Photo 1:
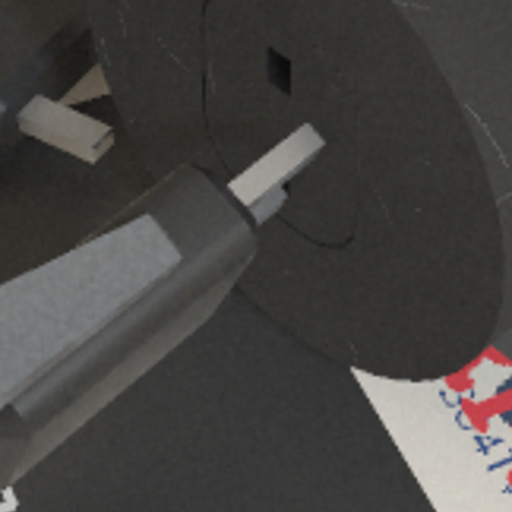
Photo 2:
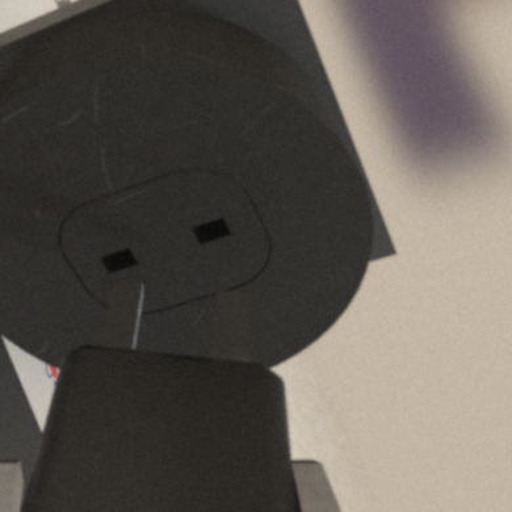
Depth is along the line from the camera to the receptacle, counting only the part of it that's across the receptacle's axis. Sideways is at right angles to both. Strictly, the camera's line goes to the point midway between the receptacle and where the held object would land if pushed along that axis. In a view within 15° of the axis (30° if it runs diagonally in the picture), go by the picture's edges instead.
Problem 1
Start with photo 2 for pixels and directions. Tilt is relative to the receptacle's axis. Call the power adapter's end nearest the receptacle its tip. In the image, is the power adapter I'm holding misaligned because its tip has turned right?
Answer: Yes
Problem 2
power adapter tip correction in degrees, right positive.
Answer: -5
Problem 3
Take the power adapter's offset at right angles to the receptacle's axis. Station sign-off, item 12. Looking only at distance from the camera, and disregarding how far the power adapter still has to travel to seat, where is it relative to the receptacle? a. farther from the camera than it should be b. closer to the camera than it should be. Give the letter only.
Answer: a
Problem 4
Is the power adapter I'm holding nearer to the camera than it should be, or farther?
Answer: It's farther than it should be.
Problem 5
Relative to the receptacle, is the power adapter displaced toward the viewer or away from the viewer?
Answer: Away from the viewer
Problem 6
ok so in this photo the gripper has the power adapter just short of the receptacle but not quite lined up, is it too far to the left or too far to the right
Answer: too far to the right
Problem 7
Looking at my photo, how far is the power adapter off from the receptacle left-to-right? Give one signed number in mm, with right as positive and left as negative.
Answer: +3 mm
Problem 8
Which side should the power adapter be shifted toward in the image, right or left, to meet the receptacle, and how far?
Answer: Left, 3 mm
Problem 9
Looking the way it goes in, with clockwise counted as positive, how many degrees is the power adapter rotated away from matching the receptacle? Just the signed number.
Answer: +25
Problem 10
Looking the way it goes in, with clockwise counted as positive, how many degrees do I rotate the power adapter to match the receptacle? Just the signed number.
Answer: -25
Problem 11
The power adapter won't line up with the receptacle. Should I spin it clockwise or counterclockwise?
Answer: Spin it 25° counterclockwise.
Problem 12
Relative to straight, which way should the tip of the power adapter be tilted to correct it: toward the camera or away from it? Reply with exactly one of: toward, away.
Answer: away
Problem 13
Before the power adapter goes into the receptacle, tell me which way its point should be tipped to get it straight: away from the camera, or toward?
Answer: Away
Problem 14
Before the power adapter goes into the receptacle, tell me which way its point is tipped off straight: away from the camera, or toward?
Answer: Toward
